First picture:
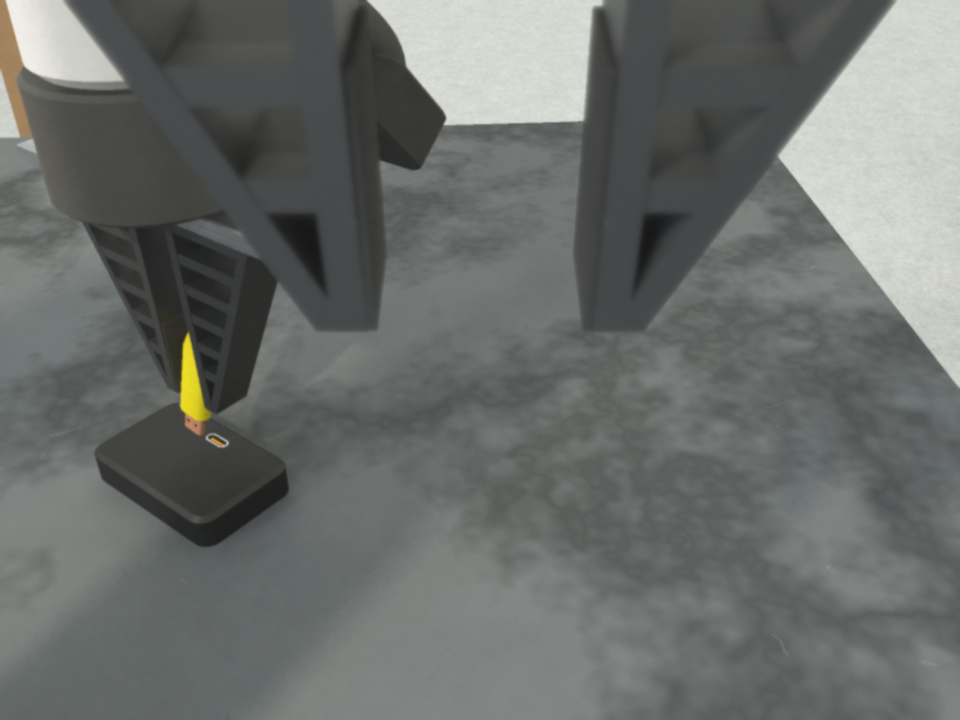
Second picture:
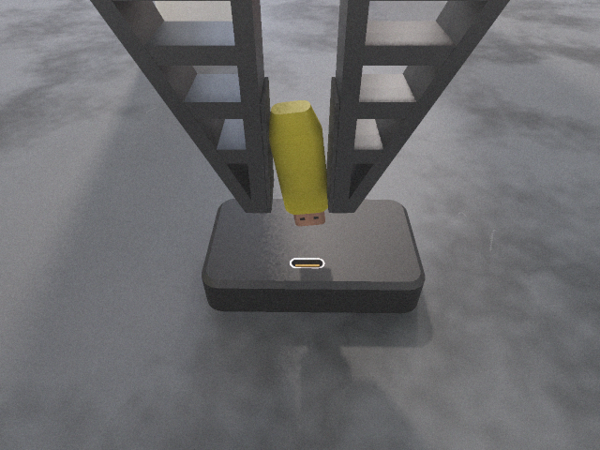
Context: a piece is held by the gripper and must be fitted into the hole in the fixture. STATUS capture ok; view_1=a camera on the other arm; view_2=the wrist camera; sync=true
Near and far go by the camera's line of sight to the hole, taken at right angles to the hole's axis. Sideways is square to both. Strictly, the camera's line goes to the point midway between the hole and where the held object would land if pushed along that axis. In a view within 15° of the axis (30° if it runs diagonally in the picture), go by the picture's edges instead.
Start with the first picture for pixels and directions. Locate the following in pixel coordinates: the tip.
(194, 429)
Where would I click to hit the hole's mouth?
(217, 440)
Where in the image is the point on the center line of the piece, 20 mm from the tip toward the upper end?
(197, 379)
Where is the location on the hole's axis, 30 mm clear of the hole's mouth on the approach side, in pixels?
(202, 368)
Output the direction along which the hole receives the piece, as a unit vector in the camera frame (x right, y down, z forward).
[0.01, 0.83, 0.56]
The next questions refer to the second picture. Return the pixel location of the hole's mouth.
(307, 263)
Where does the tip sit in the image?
(310, 222)
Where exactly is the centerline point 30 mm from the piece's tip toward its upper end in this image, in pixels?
(295, 136)
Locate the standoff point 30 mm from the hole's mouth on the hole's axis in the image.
(308, 172)
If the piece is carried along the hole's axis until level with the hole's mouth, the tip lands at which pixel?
(309, 245)
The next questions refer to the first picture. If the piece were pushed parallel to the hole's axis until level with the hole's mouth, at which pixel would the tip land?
(199, 449)
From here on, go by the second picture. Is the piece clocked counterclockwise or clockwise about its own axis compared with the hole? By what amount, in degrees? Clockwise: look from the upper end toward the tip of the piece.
Counterclockwise, 1°
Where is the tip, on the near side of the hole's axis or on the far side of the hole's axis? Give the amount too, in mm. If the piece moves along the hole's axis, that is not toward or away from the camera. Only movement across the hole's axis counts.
Far side, 7.1 mm
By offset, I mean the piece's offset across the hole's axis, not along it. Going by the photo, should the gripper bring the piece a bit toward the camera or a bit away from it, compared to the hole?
A bit toward the camera, 7.1 mm.
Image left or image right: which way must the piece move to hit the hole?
Image left
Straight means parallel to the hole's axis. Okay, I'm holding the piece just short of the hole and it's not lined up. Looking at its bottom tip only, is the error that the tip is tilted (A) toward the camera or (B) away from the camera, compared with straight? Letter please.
B
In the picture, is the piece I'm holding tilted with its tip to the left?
No
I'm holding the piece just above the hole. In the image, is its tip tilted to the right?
Yes
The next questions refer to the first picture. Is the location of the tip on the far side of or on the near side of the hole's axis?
Near side
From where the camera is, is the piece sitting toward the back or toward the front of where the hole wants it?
front
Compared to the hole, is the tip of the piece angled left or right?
Left.
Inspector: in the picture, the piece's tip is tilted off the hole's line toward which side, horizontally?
Left
